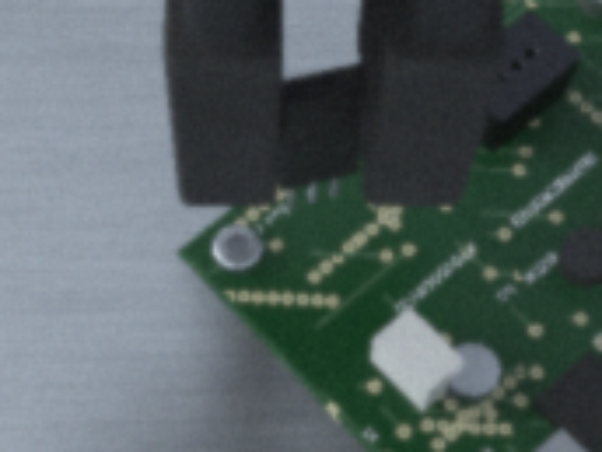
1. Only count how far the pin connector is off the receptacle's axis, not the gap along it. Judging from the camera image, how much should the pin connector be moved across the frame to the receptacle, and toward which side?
21 mm toward the right
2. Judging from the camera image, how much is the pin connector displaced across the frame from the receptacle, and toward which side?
21 mm toward the left
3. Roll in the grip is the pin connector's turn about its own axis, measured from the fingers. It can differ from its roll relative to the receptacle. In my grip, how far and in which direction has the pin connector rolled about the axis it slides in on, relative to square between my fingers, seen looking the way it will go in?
15° counterclockwise
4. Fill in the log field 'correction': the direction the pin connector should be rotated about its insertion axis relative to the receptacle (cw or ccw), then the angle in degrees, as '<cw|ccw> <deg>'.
ccw 26
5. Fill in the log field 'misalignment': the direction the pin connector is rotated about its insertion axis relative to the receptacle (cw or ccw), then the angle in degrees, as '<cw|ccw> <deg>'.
cw 26
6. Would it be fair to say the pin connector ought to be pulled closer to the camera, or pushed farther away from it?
pushed
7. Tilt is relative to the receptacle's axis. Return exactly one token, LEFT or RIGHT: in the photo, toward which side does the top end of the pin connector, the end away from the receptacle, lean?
RIGHT
